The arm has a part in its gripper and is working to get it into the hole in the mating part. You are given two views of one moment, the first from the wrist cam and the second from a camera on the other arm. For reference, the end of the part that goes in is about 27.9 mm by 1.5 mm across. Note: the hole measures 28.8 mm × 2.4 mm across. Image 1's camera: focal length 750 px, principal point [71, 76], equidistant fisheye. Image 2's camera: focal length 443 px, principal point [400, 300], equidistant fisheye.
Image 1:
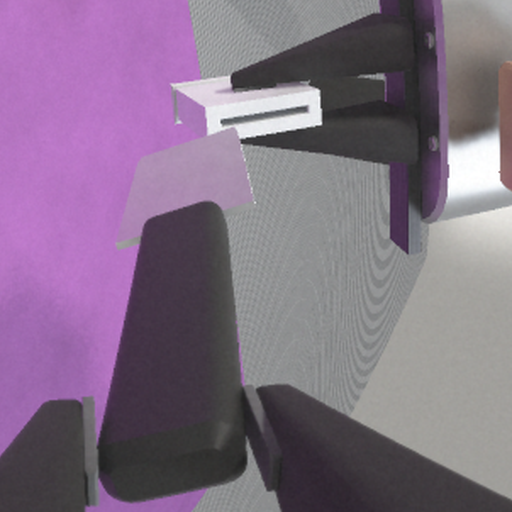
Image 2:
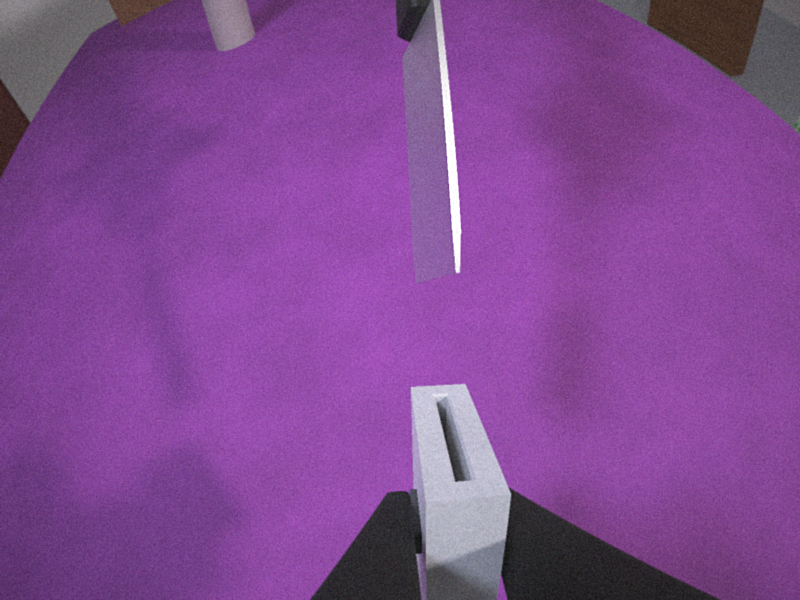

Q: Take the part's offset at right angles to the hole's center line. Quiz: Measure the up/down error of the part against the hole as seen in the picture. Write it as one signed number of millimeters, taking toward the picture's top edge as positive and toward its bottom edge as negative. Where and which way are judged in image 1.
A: -3.0 mm
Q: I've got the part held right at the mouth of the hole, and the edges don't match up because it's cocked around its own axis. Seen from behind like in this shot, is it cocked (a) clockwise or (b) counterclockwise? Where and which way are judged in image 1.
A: b
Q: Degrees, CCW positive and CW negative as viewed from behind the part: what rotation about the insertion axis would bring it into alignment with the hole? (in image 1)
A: -13°
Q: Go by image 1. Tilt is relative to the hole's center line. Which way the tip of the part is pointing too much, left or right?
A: It points too much to the right.
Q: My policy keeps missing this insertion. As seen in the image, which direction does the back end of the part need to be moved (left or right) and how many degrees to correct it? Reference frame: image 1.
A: Right, 14 degrees
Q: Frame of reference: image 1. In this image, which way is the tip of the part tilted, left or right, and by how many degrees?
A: Right, 14 degrees
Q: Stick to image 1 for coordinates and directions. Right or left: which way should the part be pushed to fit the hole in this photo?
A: It should be pushed to the right.
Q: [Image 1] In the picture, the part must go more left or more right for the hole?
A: More right
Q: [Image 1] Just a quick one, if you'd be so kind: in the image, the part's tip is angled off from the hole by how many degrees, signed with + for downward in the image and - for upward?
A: -2°
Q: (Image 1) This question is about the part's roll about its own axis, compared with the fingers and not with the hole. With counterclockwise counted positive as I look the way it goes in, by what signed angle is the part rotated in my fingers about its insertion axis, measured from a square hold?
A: 18°
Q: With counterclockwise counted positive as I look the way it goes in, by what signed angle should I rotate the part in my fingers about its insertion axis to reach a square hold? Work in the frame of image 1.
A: -18°
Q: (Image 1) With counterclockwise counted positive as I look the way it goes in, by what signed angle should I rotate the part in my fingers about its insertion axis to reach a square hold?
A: -18°
